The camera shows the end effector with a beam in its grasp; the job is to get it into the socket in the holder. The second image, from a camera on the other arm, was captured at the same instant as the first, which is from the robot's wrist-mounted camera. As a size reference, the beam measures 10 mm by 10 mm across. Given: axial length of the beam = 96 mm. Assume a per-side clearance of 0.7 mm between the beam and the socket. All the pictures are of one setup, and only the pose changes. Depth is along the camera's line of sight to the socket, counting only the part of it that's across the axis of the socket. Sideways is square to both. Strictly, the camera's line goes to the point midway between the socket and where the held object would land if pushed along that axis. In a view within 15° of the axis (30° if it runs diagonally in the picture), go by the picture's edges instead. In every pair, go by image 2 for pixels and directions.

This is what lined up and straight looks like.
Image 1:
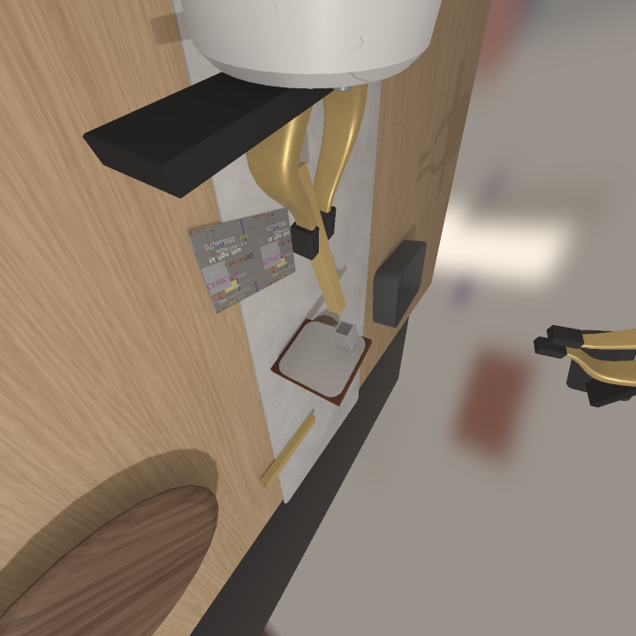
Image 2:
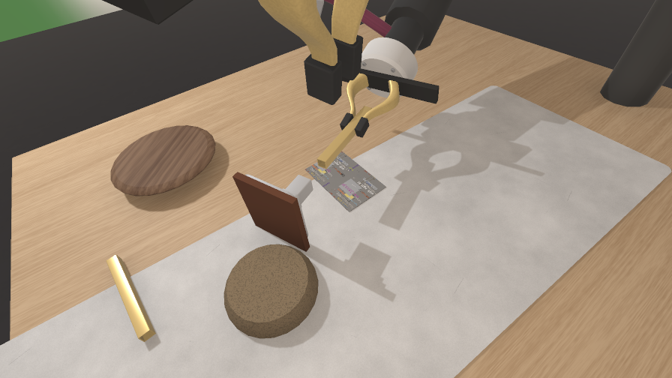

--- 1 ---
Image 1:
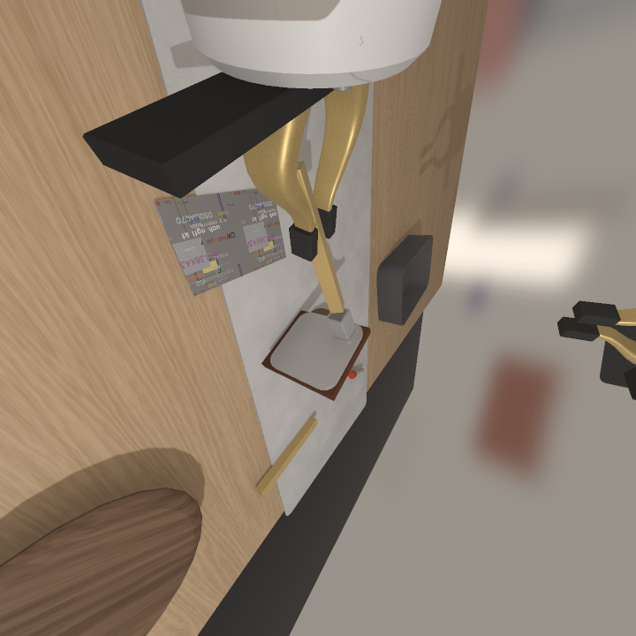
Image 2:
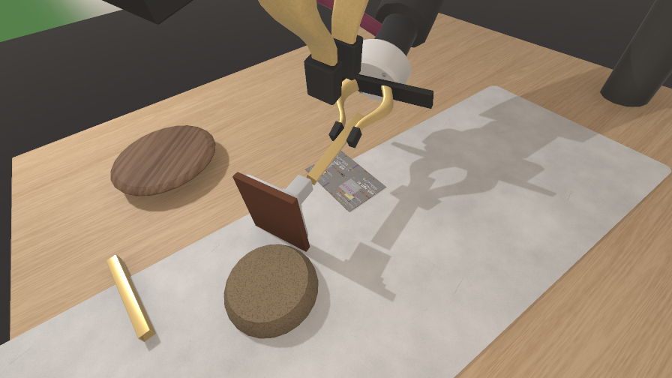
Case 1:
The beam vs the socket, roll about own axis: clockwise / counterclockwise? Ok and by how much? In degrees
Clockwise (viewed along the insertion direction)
Counterclockwise, 24 degrees
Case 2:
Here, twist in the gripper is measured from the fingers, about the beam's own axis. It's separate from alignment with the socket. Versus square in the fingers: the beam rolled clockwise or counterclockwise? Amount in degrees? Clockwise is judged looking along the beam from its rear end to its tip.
Counterclockwise, 24 degrees
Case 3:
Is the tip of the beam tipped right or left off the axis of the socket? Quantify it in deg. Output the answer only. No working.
Right, 3 degrees
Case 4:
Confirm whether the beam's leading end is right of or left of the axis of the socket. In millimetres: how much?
Right, 2.2 mm
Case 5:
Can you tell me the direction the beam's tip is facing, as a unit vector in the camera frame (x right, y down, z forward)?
[-0.50, 0.71, -0.50]
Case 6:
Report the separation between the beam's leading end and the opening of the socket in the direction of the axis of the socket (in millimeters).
4.7 mm

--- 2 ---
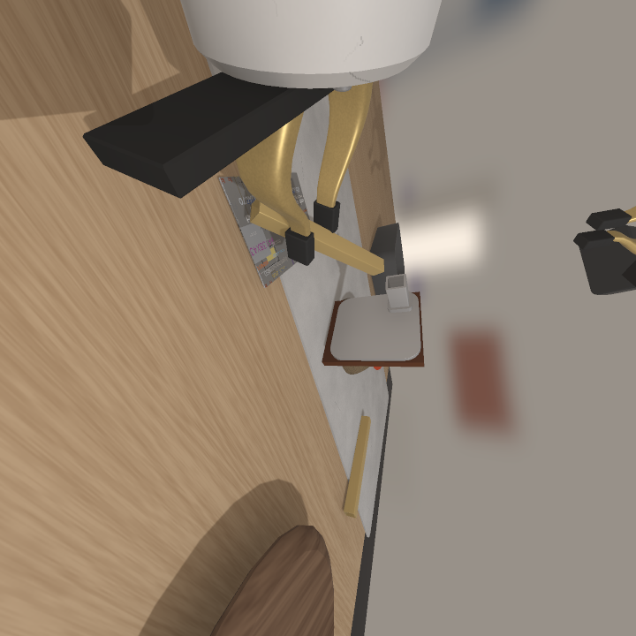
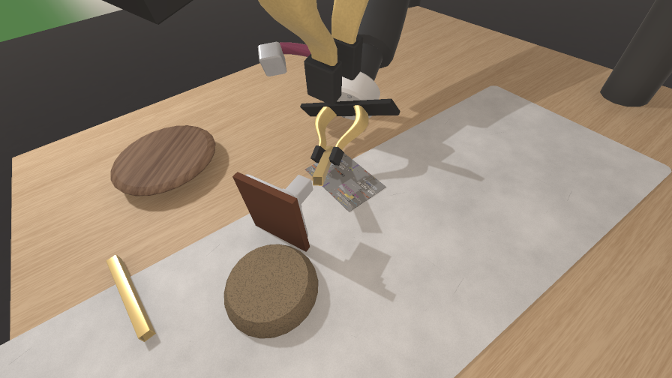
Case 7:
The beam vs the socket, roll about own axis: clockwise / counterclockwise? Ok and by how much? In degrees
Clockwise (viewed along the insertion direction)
Clockwise, 5 degrees
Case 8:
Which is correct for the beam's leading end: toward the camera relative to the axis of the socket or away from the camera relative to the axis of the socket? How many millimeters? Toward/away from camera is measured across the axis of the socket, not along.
Away, 7.5 mm
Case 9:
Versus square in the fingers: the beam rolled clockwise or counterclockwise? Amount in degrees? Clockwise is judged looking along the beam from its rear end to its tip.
Counterclockwise, 9 degrees
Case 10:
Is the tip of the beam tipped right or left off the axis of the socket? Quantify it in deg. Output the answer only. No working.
Right, 7 degrees
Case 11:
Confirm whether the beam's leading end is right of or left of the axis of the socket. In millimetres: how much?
Right, 7.6 mm
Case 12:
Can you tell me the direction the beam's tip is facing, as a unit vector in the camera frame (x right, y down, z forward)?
[-0.11, 0.41, -0.91]
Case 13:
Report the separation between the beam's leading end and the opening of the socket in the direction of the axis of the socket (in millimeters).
14.0 mm

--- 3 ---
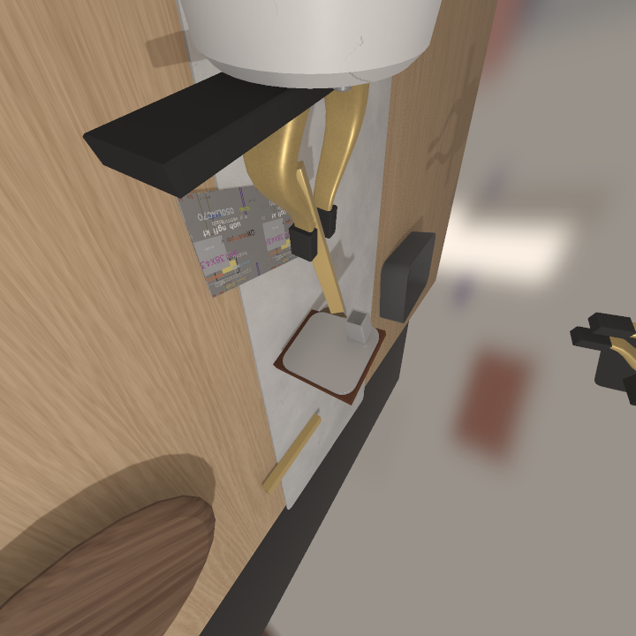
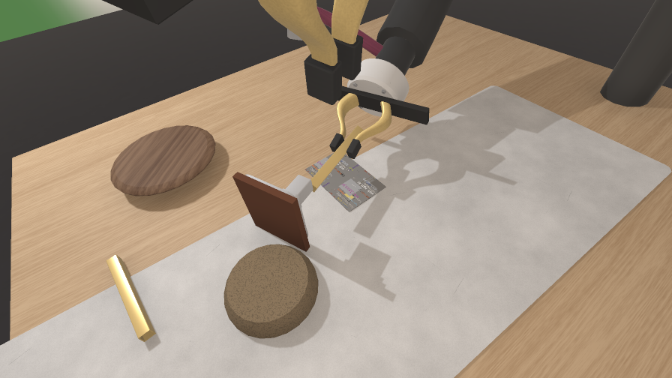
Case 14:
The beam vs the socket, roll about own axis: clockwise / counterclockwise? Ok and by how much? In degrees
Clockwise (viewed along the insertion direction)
Counterclockwise, 29 degrees
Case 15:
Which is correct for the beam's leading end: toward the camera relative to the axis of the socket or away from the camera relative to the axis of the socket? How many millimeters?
Away, 12.6 mm
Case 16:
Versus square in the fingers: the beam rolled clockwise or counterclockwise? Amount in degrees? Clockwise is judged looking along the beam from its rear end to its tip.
Counterclockwise, 29 degrees
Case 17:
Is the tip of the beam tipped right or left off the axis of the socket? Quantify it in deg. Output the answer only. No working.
0 degrees
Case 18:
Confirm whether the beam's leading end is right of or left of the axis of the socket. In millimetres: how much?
Right, 7.0 mm
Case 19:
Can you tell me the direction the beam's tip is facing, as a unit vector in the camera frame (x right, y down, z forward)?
[-0.51, 0.66, -0.54]
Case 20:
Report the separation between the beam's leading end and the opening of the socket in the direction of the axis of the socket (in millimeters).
7.3 mm

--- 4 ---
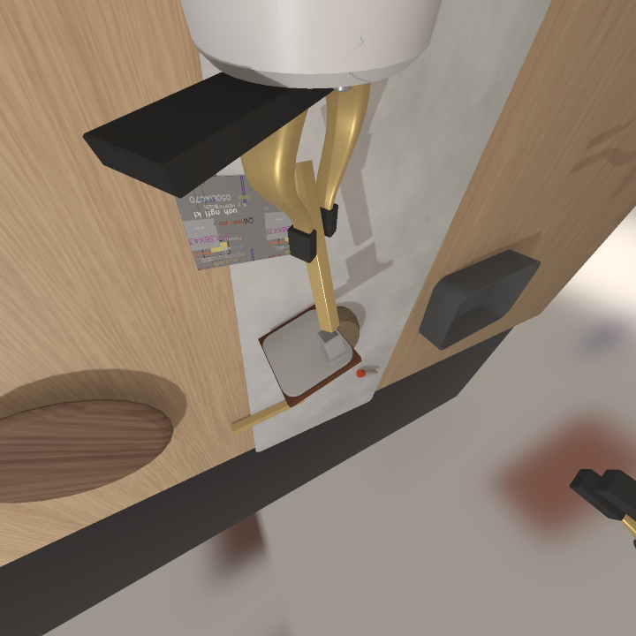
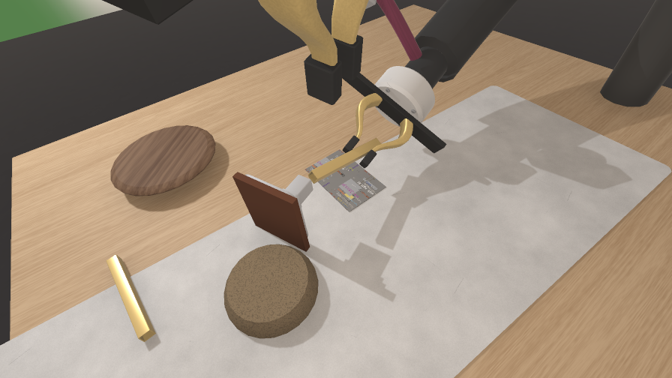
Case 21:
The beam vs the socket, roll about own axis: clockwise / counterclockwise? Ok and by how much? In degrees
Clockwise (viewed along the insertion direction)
Counterclockwise, 30 degrees
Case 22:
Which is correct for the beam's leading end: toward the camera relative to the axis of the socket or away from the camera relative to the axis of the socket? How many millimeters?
Toward, 3.0 mm
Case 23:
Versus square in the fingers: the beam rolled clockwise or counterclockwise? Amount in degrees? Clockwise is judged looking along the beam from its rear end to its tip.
Counterclockwise, 1 degree
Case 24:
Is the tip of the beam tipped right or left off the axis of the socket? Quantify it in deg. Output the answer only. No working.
Left, 18 degrees
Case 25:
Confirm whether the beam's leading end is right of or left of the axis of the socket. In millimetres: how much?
Right, 1.6 mm
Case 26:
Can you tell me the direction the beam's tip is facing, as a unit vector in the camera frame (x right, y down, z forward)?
[-0.69, 0.40, -0.60]
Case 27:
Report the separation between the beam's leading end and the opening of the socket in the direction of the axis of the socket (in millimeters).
7.1 mm

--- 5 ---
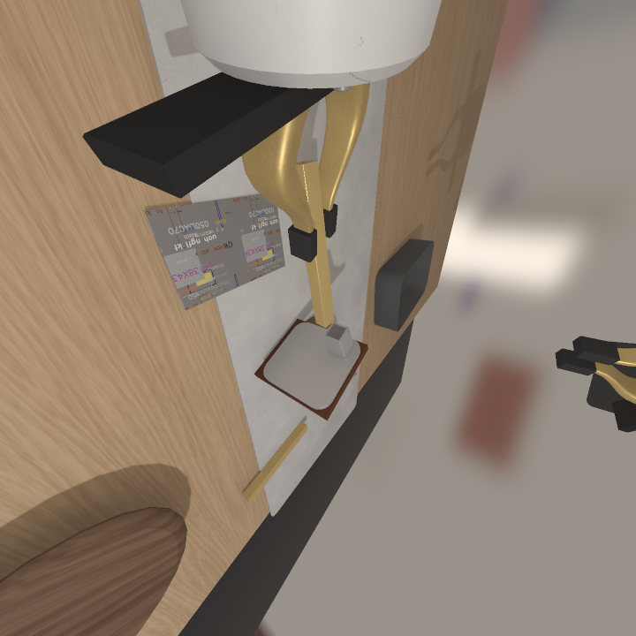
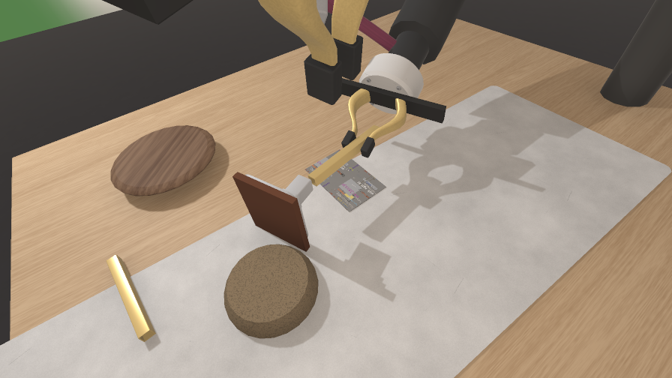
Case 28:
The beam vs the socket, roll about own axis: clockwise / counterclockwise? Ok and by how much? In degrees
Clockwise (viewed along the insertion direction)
Clockwise, 9 degrees
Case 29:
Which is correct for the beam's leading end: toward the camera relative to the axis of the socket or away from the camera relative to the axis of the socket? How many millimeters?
Away, 6.1 mm
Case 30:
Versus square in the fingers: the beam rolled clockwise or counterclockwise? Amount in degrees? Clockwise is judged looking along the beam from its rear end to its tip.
Clockwise, 11 degrees
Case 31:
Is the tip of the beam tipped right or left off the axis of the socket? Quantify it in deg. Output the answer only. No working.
Left, 11 degrees
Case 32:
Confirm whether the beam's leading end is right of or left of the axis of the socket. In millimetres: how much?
Right, 3.6 mm
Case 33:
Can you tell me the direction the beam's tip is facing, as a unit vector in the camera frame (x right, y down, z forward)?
[-0.69, 0.58, -0.43]
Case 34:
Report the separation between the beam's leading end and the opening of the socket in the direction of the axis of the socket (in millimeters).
9.3 mm
